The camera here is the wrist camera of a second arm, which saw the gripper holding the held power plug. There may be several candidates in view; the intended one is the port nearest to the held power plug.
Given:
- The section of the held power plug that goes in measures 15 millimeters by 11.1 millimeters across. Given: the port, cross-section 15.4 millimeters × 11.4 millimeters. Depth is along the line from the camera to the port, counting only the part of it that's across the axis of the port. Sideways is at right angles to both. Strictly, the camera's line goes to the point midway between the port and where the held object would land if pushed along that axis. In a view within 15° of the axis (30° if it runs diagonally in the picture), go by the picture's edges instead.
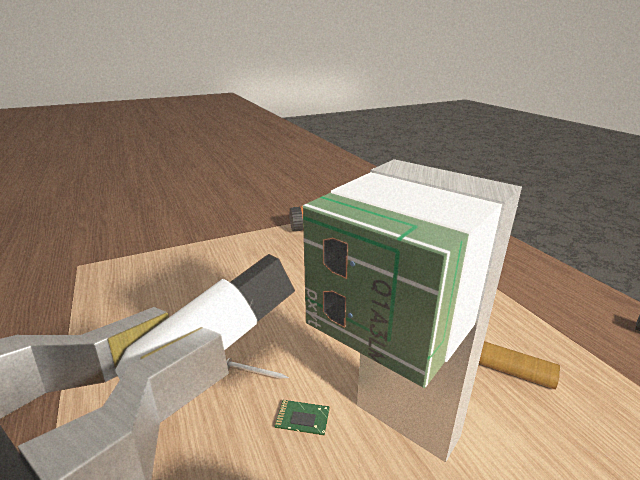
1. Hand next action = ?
Swing the held power plug's tail end 6° up in the image and 19° closer to the camera, pivoting on its tip. Twist it 12° clockwise, as seen from its tail end. Move the held power plug 6.5 mm down in the image and 1.3 mm closer to the camera. Then guide it straight in.
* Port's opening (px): (335, 256)
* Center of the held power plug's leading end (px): (279, 270)
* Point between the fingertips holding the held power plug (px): (188, 337)
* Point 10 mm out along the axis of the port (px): (319, 266)
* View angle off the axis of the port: 47°
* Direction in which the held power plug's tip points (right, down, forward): [0.73, -0.56, 0.40]
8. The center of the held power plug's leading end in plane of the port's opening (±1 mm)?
No
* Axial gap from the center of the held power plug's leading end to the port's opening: 25.8 mm
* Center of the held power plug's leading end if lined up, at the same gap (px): (290, 284)
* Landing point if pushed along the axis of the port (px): (324, 243)
